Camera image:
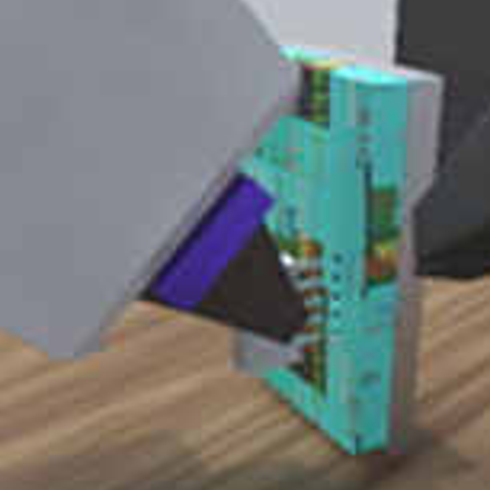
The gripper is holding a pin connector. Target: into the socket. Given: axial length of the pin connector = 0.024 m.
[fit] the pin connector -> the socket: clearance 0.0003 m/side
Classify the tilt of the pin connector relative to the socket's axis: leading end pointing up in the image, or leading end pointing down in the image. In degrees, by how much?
0 degrees
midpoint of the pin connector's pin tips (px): (321, 300)

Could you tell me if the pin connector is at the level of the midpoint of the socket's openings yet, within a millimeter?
no
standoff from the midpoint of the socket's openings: 4 mm
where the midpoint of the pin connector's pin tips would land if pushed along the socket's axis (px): (336, 297)
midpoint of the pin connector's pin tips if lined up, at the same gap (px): (321, 302)
